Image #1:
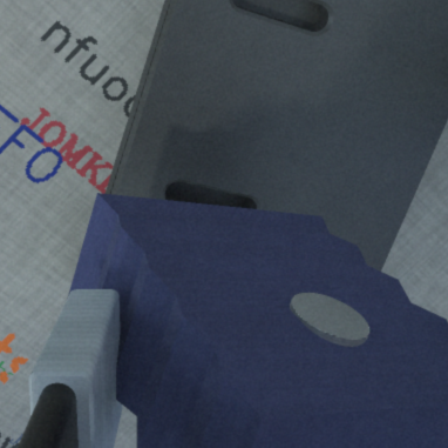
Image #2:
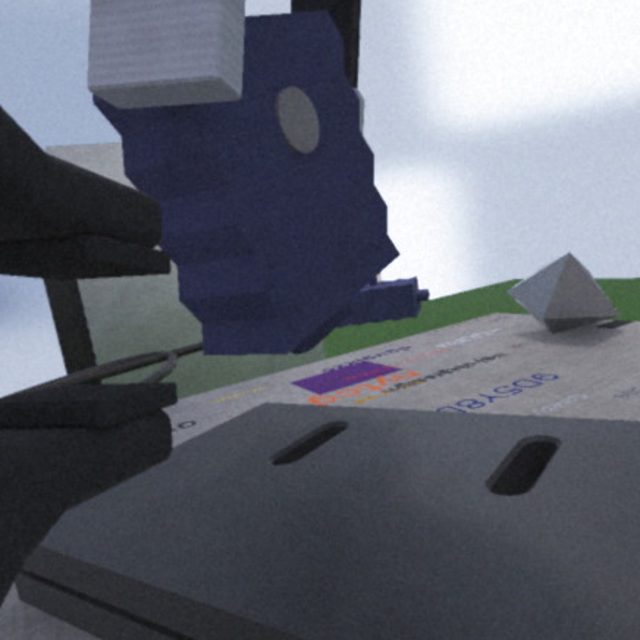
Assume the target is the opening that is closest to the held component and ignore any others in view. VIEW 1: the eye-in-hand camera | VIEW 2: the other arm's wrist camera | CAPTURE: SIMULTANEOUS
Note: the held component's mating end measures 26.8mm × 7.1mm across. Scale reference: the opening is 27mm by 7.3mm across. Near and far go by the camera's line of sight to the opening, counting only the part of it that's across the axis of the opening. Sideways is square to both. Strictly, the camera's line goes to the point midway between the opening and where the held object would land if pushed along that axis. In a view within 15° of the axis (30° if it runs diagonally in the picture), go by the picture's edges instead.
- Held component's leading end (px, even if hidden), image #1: (186, 237)
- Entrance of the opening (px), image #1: (212, 203)
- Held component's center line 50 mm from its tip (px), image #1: (299, 372)
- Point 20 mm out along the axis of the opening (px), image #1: (228, 236)
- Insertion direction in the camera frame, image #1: [-0.21, -0.34, 0.92]
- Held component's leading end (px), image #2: (322, 330)
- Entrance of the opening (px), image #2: (310, 441)
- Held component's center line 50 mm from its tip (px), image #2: (258, 142)
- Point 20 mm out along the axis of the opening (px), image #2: (297, 366)
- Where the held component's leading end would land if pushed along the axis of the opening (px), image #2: (338, 424)
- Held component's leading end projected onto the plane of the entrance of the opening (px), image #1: (169, 192)
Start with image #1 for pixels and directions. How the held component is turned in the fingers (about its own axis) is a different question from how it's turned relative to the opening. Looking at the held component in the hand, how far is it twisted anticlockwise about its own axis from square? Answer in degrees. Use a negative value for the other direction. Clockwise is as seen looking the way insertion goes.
-19
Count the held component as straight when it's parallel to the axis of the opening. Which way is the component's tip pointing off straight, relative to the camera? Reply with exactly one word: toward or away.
toward
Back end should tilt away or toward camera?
toward
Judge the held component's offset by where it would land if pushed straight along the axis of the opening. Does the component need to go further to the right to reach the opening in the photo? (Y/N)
Y
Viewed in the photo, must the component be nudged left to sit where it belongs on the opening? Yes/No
No
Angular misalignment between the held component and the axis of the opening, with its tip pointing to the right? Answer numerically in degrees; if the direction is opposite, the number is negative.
-11
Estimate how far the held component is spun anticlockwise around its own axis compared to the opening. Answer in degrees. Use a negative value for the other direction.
1
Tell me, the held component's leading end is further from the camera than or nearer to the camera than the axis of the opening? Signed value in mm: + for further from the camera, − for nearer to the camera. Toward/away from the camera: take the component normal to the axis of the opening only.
-8.0
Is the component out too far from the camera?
No
